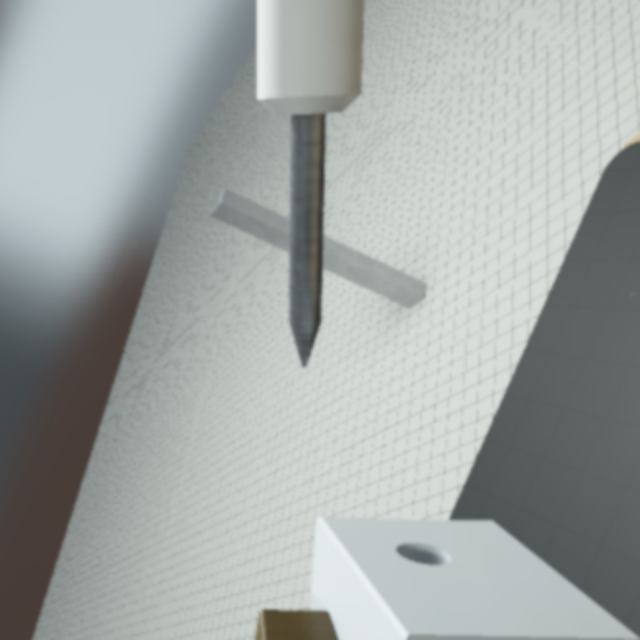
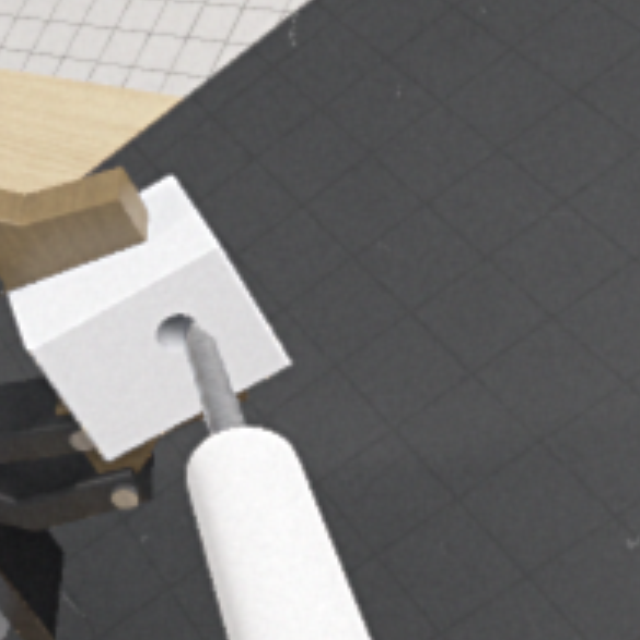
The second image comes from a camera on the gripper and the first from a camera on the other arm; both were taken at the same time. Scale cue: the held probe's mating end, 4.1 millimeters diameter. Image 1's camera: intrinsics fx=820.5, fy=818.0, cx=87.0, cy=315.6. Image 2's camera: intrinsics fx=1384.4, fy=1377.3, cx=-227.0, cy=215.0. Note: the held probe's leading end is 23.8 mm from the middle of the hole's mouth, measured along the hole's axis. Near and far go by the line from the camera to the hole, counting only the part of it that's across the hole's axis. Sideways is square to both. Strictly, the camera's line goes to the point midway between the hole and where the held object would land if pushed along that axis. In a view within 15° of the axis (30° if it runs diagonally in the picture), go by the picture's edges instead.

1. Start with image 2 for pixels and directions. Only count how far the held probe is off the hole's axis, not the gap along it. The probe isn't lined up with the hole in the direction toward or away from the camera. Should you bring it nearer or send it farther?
Farther

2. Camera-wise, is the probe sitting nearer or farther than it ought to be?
nearer

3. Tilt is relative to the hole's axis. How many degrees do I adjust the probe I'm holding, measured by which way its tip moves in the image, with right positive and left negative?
-6°

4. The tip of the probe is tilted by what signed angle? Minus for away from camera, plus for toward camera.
-4°

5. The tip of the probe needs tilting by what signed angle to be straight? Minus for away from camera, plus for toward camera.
+4°
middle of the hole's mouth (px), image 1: [422, 553]
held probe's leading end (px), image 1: [304, 367]
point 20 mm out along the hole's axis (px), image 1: [437, 405]
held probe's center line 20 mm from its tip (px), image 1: [306, 213]
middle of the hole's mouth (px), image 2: [177, 332]
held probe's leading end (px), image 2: [193, 323]
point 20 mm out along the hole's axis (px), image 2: [216, 405]
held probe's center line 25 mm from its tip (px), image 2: [227, 428]
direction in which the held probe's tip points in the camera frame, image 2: [0.11, -0.42, 0.90]
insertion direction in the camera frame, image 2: [-0.01, -0.43, 0.90]
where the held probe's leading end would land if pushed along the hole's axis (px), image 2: [147, 243]
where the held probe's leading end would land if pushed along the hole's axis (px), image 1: [292, 540]
